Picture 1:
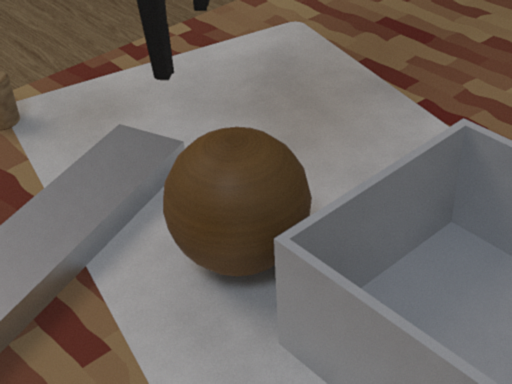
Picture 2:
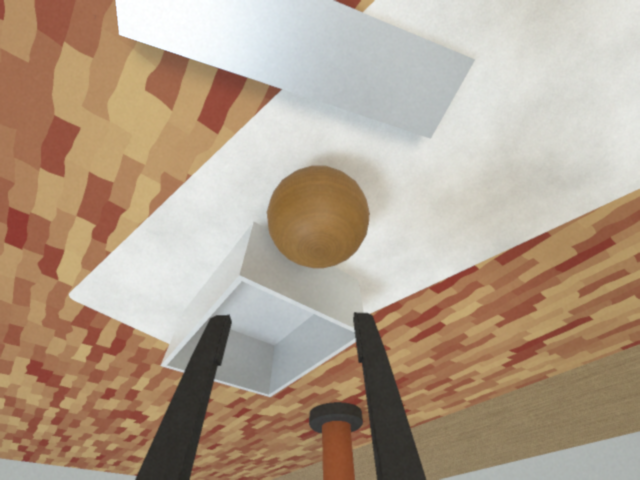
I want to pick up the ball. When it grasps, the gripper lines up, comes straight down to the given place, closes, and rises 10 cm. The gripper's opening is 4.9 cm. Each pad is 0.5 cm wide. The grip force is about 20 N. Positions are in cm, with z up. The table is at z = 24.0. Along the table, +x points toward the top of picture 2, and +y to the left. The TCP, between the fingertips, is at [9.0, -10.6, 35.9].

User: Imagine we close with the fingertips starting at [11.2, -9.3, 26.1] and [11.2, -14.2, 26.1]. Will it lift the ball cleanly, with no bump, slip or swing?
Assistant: No.
